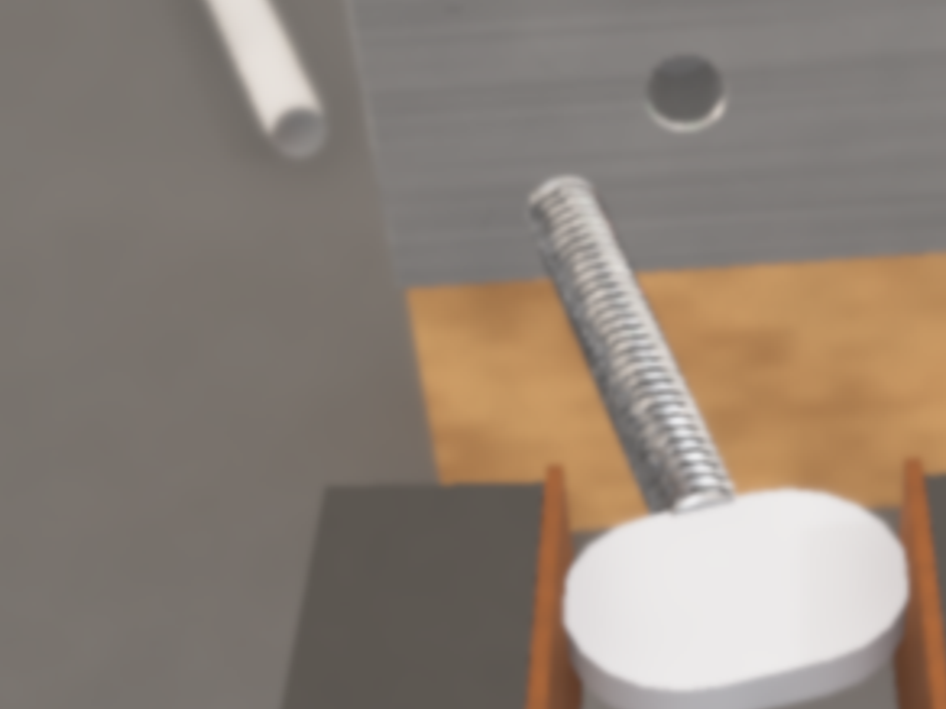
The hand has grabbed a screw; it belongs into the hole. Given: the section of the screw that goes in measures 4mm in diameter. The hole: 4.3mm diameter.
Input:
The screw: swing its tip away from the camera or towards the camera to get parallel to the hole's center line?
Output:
Away
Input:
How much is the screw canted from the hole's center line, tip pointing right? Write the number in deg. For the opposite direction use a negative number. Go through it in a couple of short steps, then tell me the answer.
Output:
Tip at (562, 208)
30 mm back along its center line: (738, 607)
If it were straight, that would be at (588, 621)
The difference has a component of 150.1 px right
At about 24.25 px/mm, that's 150.1 / 24.25 = 6.2 mm
Its back end leans asin(6.2 / 30) = 12° that way, so its tip points left
=> -12
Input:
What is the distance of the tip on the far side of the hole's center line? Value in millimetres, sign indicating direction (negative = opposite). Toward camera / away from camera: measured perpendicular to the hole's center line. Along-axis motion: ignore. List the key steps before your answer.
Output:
Tip at (562, 208), hole at (685, 92)
Gap along the axis ≈ 11.1 mm
Pushed straight in, it lands at (555, 95)
Its miss has a component of 9.1 px towards the camera
Scale that way ≈ 16.45 px/mm
Offset = 9.1 / 16.45 = 0.6 mm
=> -0.6
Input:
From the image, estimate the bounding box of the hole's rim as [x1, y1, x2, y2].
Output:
[647, 56, 723, 127]
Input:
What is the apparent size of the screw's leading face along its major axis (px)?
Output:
74
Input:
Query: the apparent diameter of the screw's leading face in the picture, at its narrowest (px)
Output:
63
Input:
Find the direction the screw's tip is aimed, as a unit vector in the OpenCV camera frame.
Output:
[-0.31, -0.72, 0.62]
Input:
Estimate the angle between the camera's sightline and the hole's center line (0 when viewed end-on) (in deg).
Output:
30
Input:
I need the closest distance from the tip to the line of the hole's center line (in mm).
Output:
7.2
